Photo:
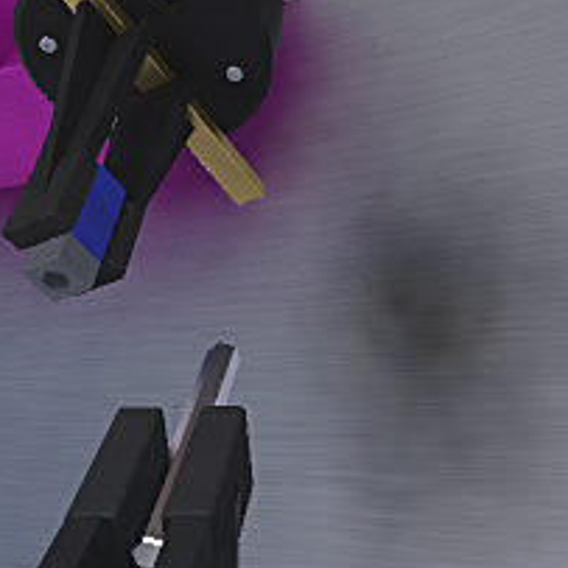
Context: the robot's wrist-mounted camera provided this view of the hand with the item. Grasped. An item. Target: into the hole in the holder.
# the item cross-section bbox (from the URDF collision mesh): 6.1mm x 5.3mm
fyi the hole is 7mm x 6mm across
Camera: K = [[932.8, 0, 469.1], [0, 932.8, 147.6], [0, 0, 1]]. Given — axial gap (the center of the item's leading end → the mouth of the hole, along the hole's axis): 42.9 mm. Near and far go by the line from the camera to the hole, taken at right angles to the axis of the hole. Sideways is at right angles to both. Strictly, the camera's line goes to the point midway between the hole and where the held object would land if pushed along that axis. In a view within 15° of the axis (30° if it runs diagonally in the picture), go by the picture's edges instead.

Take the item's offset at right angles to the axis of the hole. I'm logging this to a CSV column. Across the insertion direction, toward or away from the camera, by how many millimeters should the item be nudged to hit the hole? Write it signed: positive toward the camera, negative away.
-42.2
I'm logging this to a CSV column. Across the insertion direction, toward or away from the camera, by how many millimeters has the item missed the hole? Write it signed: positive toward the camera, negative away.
42.2
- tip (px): (224, 354)
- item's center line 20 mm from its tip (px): (197, 426)
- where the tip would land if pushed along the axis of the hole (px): (255, 197)
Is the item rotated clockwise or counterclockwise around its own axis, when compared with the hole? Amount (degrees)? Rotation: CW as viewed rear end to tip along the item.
Hard to tell from this view: probably between 18.0° clockwise and 20.0° counterclockwise. A closer look or another angle would help.
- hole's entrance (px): (56, 280)
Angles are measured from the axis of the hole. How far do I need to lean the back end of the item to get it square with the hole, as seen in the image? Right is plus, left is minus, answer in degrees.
7.5°
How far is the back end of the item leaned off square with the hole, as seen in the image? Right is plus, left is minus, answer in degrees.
-7.5°
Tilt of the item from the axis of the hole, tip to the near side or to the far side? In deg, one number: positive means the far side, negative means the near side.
15.1
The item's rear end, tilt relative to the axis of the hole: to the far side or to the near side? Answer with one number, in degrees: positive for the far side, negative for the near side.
-15.1
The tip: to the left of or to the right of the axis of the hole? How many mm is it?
36.0 mm right
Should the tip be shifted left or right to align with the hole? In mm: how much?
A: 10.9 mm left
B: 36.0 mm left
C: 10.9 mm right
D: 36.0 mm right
B
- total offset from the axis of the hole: 55.5 mm
